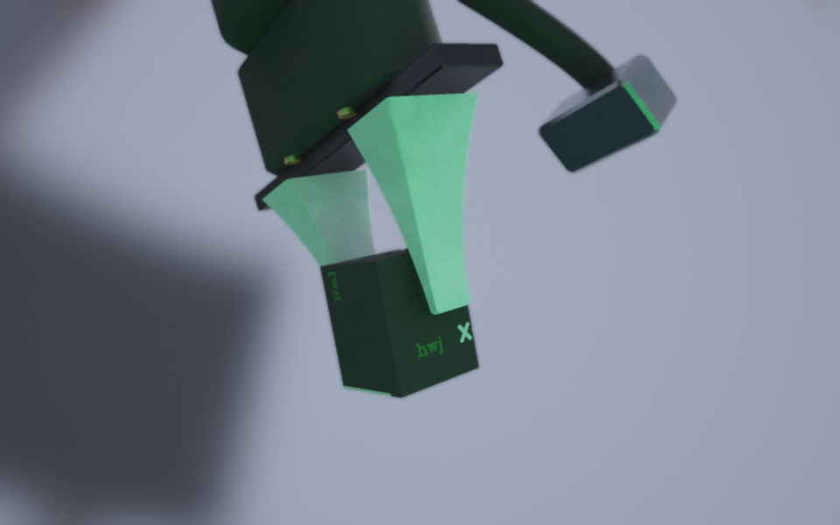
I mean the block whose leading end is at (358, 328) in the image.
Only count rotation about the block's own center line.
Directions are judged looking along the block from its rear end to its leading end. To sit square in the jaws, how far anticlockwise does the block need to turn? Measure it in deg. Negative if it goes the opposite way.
-10.8
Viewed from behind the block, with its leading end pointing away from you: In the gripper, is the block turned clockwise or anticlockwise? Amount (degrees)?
anticlockwise, 10.8°
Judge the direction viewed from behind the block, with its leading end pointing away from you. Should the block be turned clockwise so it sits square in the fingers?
yes
